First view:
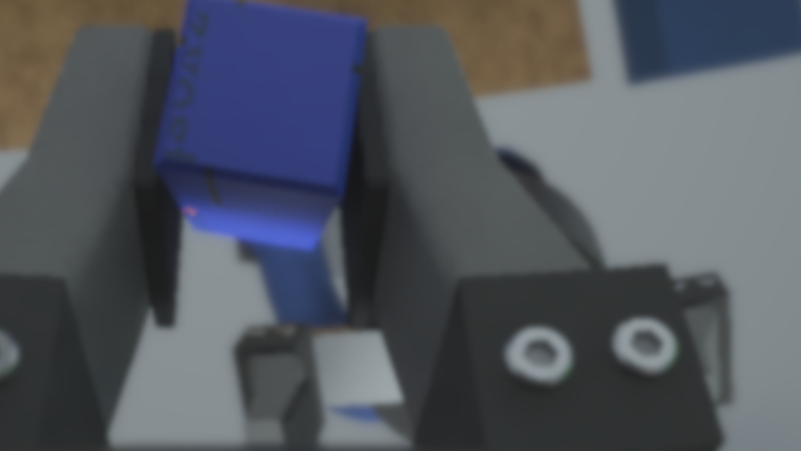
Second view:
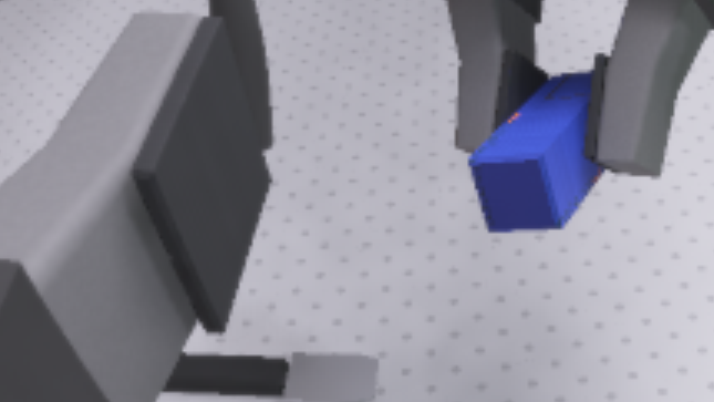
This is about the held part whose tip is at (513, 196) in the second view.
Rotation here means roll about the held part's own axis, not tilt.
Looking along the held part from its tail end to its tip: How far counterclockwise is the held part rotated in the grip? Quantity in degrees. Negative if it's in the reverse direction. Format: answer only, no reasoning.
-9

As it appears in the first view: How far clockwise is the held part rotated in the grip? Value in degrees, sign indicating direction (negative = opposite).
+9

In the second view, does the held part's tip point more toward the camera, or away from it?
Toward

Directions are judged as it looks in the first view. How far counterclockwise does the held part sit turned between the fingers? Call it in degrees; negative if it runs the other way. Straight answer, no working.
-9
